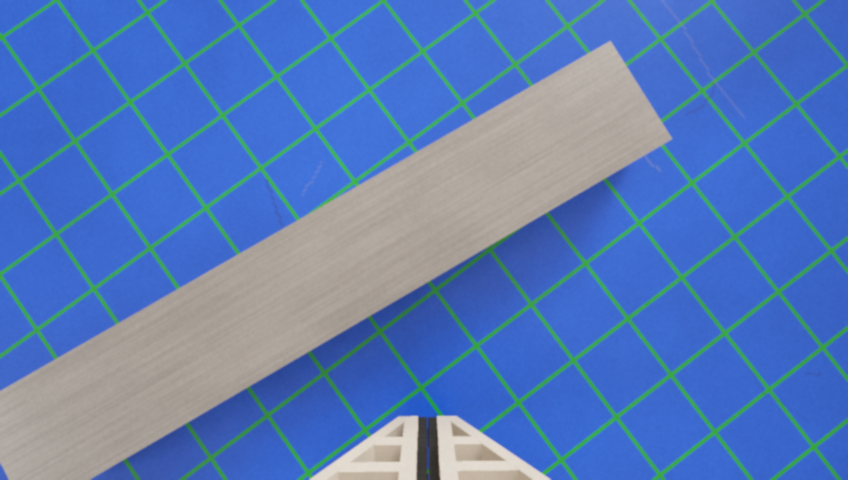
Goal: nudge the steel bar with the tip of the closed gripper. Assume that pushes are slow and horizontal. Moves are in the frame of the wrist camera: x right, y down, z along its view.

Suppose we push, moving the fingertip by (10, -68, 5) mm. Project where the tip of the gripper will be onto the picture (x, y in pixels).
(463, 173)

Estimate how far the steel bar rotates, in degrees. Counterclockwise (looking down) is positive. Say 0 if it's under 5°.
18

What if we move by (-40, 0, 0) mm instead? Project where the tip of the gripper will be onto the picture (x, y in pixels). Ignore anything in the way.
(269, 435)

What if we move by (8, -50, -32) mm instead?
(469, 240)
